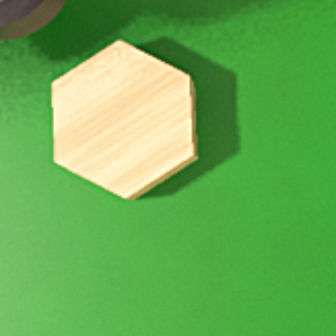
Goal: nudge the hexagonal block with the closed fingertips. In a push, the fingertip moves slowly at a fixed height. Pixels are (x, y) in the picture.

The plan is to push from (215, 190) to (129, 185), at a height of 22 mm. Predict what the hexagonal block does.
It slides, and turns clockwise by about 15° (seen from above).
